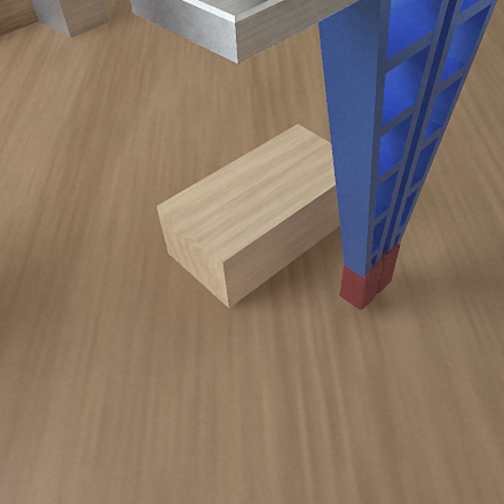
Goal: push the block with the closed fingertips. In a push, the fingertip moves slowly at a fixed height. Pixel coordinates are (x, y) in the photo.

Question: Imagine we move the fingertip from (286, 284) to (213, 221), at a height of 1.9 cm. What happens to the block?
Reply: It slides, and turns clockwise by about 30° (seen from above).
